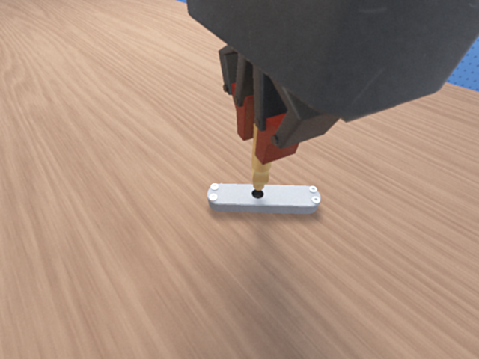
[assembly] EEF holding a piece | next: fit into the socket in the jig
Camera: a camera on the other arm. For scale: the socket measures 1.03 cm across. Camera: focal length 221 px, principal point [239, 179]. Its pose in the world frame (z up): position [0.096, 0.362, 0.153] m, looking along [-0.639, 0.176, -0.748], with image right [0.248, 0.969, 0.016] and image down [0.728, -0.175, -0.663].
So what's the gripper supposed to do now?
It's lined up and straight, so slide it straight in.
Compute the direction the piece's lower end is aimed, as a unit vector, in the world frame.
[0.00, 0.00, -1.00]
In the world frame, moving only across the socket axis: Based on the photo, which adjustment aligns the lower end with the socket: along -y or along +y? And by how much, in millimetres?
+y, 0.1 mm
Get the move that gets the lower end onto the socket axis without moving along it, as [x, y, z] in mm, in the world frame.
[0.0, 0.1, 0.0]
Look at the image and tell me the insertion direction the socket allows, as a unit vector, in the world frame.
[0.00, 0.00, -1.00]
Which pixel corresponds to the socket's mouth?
[257, 193]
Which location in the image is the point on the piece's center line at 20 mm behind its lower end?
[260, 168]
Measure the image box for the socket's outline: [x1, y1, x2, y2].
[251, 188, 264, 198]
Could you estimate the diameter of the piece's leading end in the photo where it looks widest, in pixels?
11 px
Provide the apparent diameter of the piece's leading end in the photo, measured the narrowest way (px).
9 px
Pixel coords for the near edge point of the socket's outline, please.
[257, 198]
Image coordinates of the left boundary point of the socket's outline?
[251, 192]
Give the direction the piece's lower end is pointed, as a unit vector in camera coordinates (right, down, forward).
[-0.01, 0.66, 0.75]
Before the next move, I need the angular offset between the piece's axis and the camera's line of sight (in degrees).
40°
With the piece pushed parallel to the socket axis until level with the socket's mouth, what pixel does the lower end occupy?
[257, 193]
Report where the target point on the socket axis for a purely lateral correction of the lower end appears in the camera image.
[258, 185]
